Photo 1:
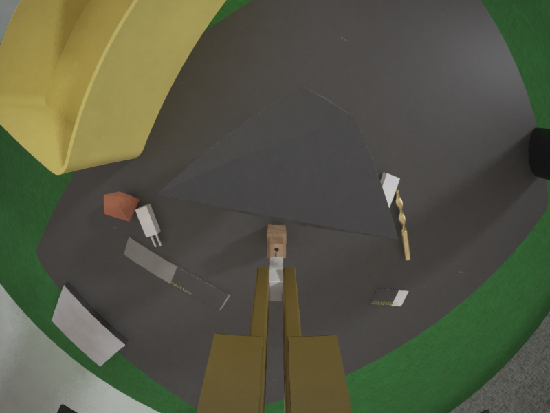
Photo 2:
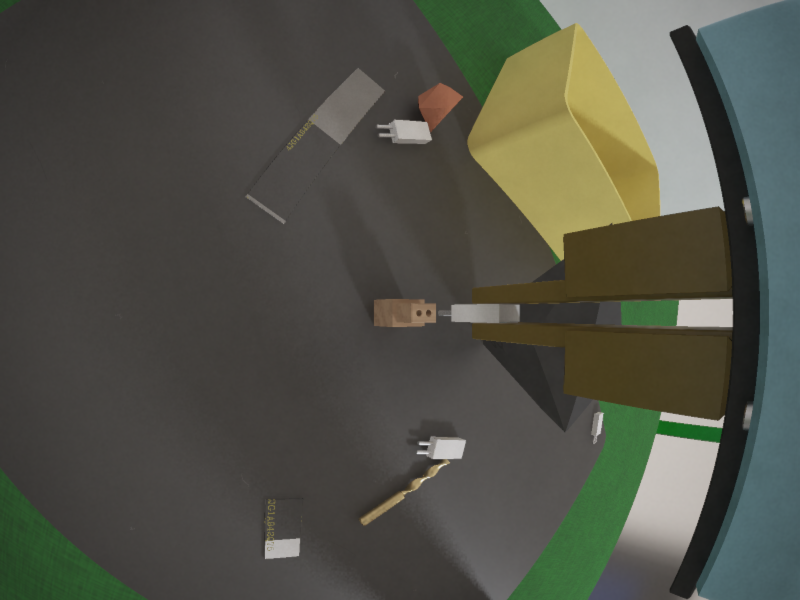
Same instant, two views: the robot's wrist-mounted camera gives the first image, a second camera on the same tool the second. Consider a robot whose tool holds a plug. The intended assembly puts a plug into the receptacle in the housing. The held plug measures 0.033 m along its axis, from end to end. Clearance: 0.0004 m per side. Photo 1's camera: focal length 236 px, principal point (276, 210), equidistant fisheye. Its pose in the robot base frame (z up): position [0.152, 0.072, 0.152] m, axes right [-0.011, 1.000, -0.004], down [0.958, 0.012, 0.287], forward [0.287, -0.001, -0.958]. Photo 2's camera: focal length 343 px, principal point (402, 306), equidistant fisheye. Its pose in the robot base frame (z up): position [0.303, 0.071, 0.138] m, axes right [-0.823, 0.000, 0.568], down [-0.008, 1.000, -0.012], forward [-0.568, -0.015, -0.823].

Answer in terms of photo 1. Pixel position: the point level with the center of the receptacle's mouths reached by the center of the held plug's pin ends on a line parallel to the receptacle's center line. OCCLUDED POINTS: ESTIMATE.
(276, 249)

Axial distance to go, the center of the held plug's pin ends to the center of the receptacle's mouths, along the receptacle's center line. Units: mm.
9 mm

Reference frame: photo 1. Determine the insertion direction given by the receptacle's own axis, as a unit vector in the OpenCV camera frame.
[0.00, -0.29, 0.96]

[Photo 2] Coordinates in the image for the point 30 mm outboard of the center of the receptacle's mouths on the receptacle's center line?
(478, 313)

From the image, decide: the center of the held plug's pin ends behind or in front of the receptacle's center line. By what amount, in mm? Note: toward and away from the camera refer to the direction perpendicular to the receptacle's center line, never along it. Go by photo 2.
3 mm behind

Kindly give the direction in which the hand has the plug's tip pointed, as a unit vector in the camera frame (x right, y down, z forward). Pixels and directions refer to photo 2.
[-0.57, 0.01, 0.82]

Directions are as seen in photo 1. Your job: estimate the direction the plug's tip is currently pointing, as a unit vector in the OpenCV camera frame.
[0.00, -0.29, 0.96]

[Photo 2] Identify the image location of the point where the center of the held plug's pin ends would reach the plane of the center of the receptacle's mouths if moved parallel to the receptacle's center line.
(429, 312)

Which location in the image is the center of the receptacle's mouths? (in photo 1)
(276, 253)

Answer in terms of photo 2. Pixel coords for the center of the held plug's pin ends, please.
(444, 313)

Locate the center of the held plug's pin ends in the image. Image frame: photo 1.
(276, 257)

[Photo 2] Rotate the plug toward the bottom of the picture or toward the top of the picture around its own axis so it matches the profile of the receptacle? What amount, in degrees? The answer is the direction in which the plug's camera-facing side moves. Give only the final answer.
0°

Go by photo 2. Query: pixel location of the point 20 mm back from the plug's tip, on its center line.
(482, 313)

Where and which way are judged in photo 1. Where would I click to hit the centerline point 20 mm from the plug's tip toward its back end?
(276, 276)

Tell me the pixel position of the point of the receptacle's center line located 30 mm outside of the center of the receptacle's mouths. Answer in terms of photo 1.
(276, 281)

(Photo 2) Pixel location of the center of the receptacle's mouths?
(424, 313)

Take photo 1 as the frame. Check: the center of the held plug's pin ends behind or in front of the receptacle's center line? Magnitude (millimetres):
3 mm in front

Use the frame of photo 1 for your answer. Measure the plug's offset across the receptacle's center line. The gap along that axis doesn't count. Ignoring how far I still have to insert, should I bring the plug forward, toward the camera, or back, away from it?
I should bring it back.
